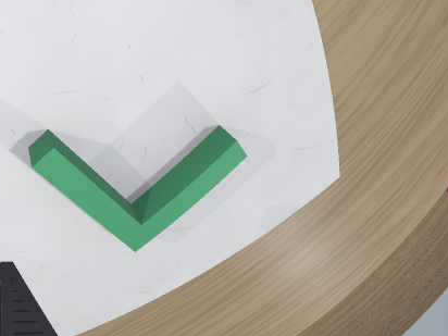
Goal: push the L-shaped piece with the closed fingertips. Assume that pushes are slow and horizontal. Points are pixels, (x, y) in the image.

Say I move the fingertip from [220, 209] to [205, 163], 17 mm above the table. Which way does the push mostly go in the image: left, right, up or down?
up

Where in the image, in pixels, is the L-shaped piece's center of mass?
[138, 189]

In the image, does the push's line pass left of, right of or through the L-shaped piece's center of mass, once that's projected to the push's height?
Right of it

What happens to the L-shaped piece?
It slides, and turns counterclockwise by about 20° (seen from above).
